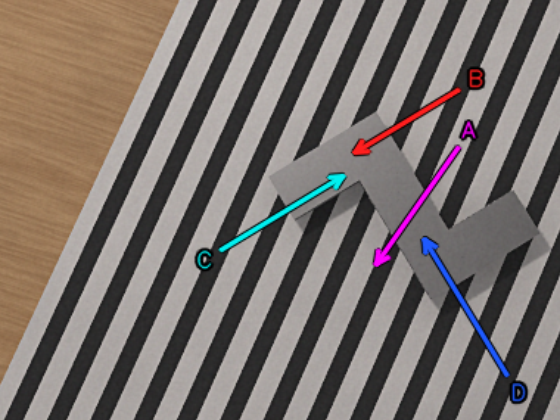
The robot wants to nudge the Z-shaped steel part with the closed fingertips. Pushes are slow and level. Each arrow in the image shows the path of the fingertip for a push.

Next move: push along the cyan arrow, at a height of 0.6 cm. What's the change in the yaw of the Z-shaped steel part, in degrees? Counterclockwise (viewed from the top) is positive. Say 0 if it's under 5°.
-22
